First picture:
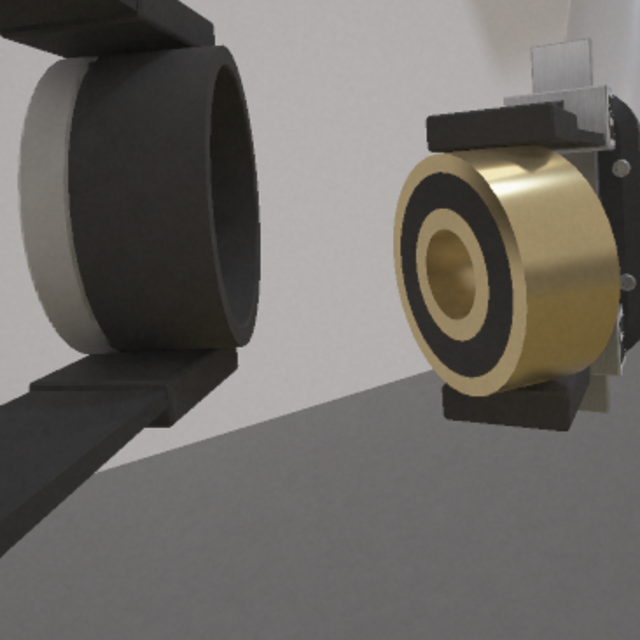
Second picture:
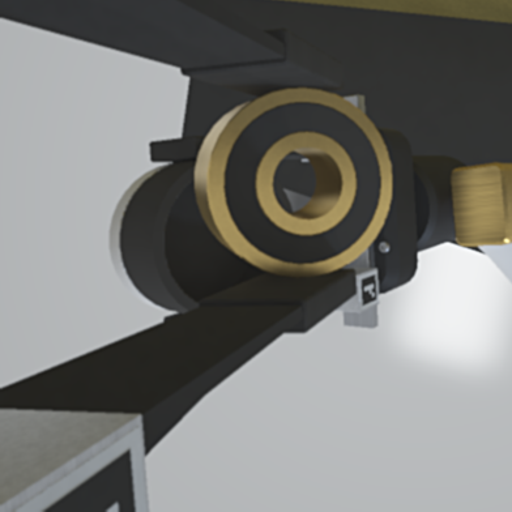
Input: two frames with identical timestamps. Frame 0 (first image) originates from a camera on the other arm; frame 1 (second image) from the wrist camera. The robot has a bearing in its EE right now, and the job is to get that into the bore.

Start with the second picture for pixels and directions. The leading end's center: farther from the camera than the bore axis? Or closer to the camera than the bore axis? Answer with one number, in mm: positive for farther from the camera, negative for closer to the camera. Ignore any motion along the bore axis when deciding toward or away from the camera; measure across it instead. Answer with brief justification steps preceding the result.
The second picture: leading end at [285, 181], bore at [233, 237]
The first picture: leading end at [449, 274], bore at [238, 196]
Let g be the gap along the axis, d the offset away from the second picture's camera, and s the offset downward in the second picture
s ≈ -15.9 mm
In the second picture it looks 11.8 mm out along the axis: 0.57 g + 0.82 d + 0.07 s = 11.8
In the first picture it looks 37.3 mm out along the axis: 0.99 g - 0.17 d + 0.01 s = 37.3
Solving: g = 36.2 mm, d = -9.4 mm
=> -9.4

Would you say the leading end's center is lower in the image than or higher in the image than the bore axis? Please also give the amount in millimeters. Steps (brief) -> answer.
Leading end at [285, 181], bore at [233, 237]
Gap along the axis ≈ 36.4 mm
Pushed straight in, it lands at [205, 186]
Its miss has a component of 51.4 px up in the image
Scale that way ≈ 3.23 px/mm
Offset = 51.4 / 3.23 = 15.9 mm
=> 15.9 mm higher

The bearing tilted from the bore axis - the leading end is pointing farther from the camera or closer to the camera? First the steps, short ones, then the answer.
If it were straight, the bearing would be seen about 40° from end-on
It's seen about 17° from end-on
Its back end leans 40 - 17 = 23° closer to the camera, so its leading end points farther from the camera
=> Farther

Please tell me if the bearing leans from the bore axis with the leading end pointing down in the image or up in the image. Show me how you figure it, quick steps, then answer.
Leading end at [285, 181]
10 mm back along its center line: [297, 182]
If it were straight, that would be at [311, 179]
The difference has a component of 3.3 px down in the image
At about 4.03 px/mm, that's 3.3 / 4.03 = 0.8 mm
Its back end leans asin(0.8 / 10) = 5° that way, so its leading end points up in the image
=> Up
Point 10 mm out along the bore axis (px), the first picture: [295, 193]
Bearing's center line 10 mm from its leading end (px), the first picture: [495, 266]
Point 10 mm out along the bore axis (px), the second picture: [253, 238]
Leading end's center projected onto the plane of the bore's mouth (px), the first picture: [252, 285]
